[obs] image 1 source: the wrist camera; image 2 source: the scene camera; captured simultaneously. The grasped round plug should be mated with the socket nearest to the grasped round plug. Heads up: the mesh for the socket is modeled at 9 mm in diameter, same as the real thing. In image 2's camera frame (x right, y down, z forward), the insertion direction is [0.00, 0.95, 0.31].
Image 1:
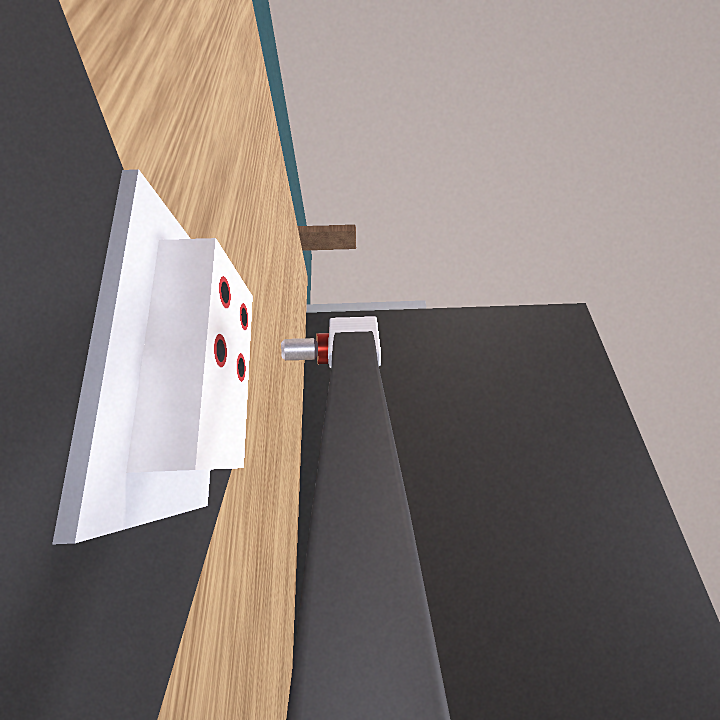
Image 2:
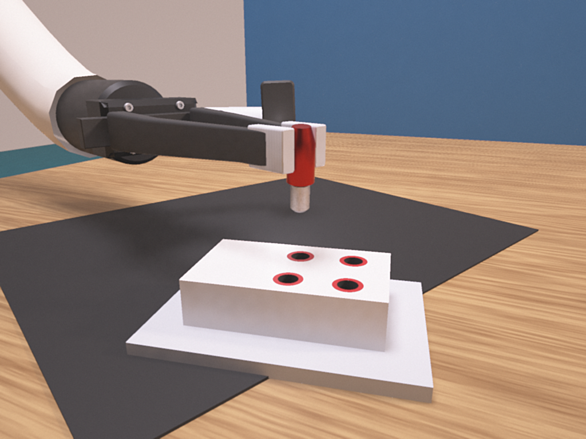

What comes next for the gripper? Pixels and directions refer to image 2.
Swing the grasped round plug's tail end 9° away from the camera, pivoting on its tip. Move the grasped round plug 1.2 mm away from the camera. Then guide it straight in.
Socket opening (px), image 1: x=220, y=350
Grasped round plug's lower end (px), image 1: x=281, y=349
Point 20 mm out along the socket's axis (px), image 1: x=271, y=348
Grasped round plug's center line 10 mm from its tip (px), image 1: x=307, y=349
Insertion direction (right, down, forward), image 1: [-1.00, 0.04, -0.02]
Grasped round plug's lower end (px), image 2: x=299, y=209
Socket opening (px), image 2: x=300, y=256
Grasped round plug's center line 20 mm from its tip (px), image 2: x=300, y=168
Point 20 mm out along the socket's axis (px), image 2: x=300, y=216
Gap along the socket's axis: 23.5 mm
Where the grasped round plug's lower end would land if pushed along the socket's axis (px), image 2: x=299, y=257
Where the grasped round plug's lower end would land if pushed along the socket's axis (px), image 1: x=221, y=352
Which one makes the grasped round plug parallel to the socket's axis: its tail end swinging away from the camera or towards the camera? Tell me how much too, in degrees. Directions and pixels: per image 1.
9° towards
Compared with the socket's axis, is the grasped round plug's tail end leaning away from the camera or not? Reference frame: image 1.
Yes
